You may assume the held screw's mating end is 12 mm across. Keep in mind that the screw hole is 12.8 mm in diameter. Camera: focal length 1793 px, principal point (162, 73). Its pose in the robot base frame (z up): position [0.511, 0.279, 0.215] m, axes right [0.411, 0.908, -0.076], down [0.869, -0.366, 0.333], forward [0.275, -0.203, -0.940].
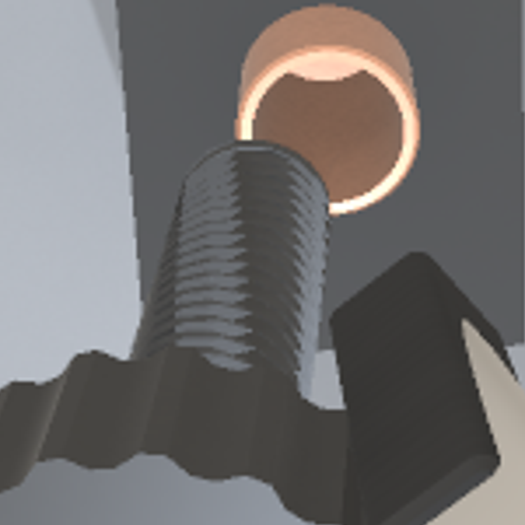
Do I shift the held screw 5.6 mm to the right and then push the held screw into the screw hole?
No. Swing the held screw's back end 4.0° to the right and 3.3° toward the viewer, pivoting on its tip. Then make that move, and guide it straight in.

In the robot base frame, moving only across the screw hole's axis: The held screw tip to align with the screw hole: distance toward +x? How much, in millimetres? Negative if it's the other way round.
1.8

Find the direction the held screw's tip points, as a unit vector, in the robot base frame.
[-0.02, 0.09, -1.00]

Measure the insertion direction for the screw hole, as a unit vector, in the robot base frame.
[0.00, 0.00, -1.00]
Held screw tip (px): (255, 205)
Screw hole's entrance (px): (327, 133)
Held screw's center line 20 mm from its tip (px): (226, 342)
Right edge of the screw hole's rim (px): (404, 134)
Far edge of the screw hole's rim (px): (326, 203)
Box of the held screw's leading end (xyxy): [181, 137, 331, 271]
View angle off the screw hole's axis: 21.4°
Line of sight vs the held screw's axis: 27.5°
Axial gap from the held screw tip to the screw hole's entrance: 14.3 mm
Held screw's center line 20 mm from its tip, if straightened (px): (247, 327)
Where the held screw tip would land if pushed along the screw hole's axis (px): (260, 137)
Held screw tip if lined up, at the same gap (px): (329, 201)
